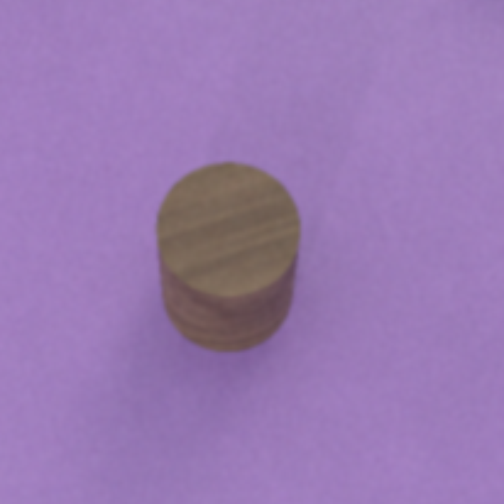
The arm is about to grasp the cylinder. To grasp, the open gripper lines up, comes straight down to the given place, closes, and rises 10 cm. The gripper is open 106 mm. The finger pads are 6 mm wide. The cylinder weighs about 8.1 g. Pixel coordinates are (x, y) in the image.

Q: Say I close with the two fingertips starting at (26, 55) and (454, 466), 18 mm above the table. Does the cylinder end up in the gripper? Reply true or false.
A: true
